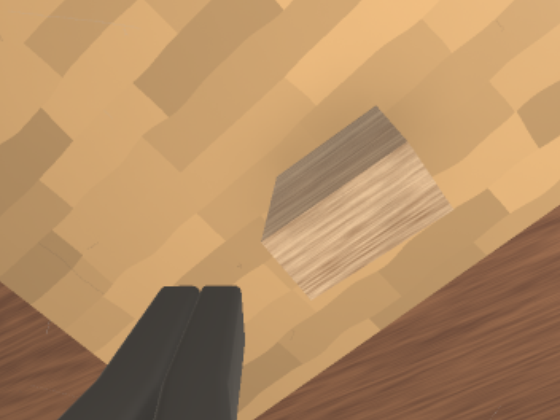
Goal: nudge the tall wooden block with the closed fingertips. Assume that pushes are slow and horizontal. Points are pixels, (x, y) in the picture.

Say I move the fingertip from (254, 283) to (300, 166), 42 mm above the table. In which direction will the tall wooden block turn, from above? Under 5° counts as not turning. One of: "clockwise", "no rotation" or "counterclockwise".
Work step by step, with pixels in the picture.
In the picture, it goes mostly up.
The center of mass is at (347, 189).
The push's line passes left of the center of mass.
Pushing up, left of the center of mass, turns it clockwise.
Answer: clockwise
